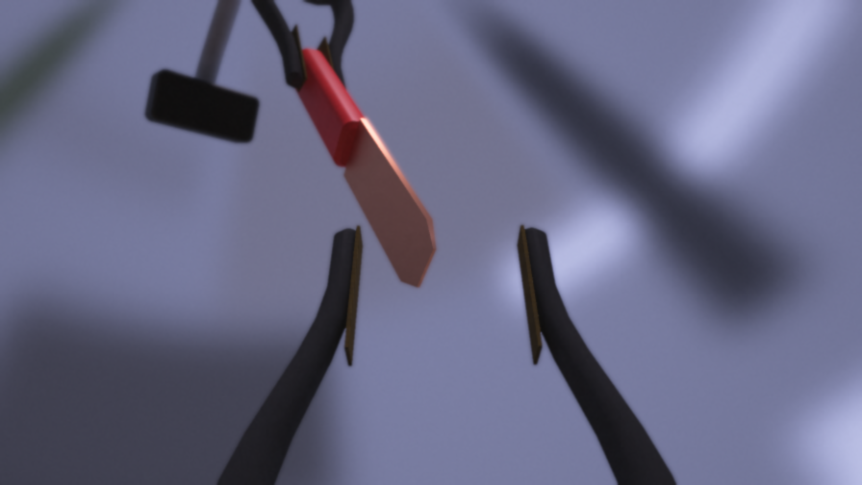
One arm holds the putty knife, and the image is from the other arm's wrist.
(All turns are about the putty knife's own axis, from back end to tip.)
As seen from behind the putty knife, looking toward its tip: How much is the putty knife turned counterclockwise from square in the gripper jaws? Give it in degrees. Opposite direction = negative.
-10

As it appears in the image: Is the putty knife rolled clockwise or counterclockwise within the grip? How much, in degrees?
counterclockwise, 10 degrees

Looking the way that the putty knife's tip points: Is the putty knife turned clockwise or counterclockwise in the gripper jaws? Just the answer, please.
clockwise

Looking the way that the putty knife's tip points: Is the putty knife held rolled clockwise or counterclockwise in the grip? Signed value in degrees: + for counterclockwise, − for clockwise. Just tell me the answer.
-10
